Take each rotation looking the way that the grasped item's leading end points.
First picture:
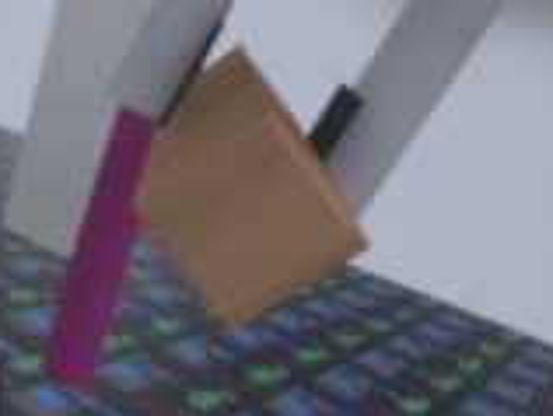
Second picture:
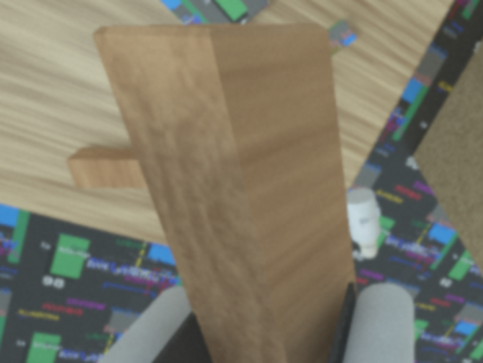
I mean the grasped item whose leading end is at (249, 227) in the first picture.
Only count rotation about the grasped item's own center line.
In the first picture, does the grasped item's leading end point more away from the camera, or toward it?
toward

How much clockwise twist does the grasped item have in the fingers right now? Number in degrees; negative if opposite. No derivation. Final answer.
-24
